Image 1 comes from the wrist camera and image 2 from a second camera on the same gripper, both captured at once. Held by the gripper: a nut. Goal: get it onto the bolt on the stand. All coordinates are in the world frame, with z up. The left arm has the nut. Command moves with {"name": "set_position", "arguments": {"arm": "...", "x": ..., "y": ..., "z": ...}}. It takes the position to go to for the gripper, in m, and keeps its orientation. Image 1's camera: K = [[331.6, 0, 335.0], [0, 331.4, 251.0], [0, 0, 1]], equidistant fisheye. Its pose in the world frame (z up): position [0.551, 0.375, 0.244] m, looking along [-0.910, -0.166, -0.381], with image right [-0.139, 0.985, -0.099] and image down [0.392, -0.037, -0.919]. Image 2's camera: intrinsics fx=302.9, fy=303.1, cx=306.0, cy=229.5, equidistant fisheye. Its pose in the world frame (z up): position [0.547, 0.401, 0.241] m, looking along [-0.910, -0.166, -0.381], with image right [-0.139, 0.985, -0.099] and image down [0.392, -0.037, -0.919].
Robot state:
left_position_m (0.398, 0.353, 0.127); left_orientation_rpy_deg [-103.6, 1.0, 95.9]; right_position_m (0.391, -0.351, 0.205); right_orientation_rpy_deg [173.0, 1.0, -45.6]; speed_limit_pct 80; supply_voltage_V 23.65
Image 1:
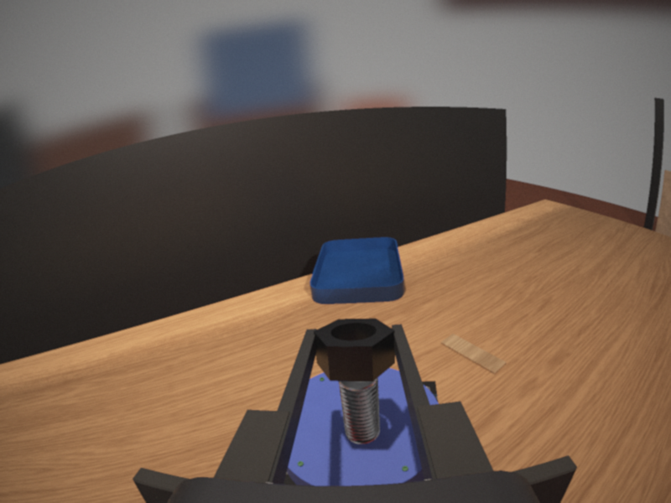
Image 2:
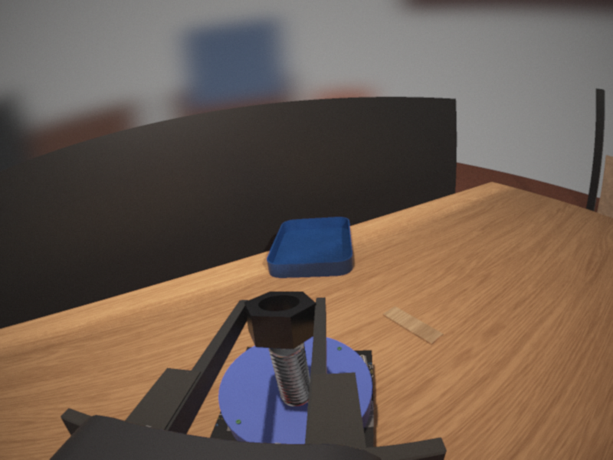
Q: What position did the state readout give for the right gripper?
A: (0.391, -0.351, 0.205)
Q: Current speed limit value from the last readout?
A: 80%
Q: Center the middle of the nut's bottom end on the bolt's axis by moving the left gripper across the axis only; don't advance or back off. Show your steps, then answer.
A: Now at (0.398, 0.353, 0.127)
Move by (-0.001, 0.001, 0.000)
x: 0.398 - 0.001 = 0.397
y: 0.353 + 0.001 = 0.354
z: 0.127 + 0.000 = 0.127
Answer: {"name": "set_position", "arguments": {"arm": "left", "x": 0.397, "y": 0.354, "z": 0.127}}
